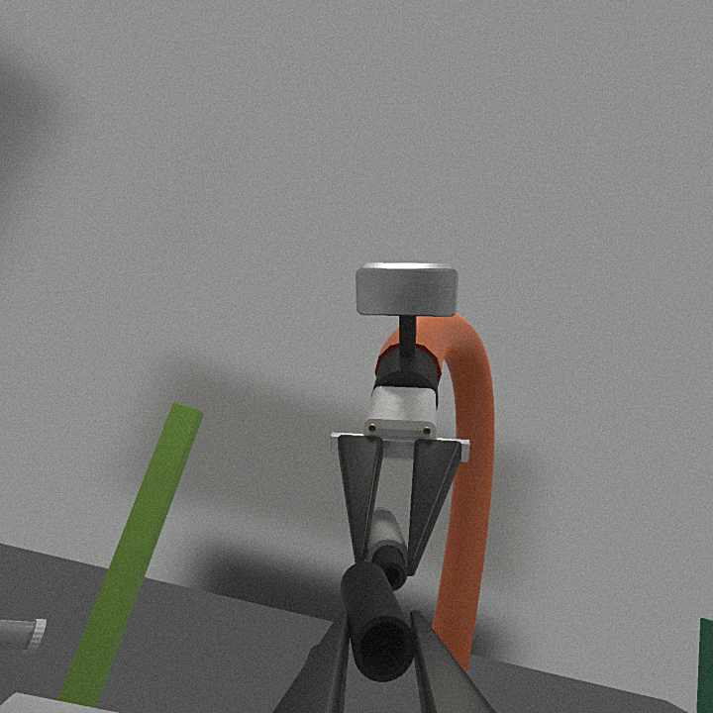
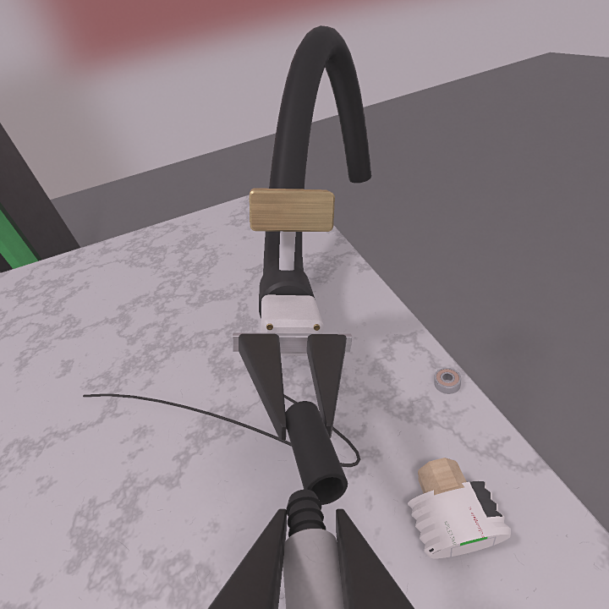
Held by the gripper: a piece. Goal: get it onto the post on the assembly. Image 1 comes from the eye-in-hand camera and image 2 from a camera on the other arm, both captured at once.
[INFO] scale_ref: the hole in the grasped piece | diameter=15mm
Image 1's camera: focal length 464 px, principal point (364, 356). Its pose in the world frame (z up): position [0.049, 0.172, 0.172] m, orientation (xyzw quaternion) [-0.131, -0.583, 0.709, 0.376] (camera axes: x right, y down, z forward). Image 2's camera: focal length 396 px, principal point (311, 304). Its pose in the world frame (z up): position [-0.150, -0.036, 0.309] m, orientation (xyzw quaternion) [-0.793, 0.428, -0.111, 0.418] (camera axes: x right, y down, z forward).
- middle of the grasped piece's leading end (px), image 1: (364, 585)
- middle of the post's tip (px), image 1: (391, 576)
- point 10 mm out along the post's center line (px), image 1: (393, 586)
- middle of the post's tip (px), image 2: (302, 498)
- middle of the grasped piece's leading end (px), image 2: (327, 490)
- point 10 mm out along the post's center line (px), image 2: (299, 478)
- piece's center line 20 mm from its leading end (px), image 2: (315, 454)
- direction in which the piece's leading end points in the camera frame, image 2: [0.25, 0.43, -0.87]
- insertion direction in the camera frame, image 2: [0.14, 0.46, -0.88]
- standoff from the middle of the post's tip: 4 mm
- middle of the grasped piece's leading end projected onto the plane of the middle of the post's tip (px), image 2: (329, 498)
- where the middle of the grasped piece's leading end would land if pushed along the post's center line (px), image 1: (363, 581)
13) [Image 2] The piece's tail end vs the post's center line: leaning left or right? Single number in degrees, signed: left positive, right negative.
6
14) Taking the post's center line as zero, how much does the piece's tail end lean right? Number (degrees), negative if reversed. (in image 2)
-6
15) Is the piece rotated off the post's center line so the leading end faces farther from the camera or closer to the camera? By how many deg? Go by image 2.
0°
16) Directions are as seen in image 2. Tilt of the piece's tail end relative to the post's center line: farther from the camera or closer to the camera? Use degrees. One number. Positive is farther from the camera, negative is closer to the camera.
0
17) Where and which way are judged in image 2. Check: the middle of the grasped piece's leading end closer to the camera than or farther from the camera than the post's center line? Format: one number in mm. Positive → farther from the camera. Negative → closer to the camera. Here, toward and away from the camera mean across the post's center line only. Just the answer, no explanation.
4
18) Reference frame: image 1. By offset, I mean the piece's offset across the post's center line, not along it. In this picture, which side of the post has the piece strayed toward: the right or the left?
It has strayed toward the left.
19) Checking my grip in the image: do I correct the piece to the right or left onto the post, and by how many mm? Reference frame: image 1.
Right, 11 mm
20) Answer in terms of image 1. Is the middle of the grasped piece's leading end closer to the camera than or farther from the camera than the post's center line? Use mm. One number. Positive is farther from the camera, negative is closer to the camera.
0
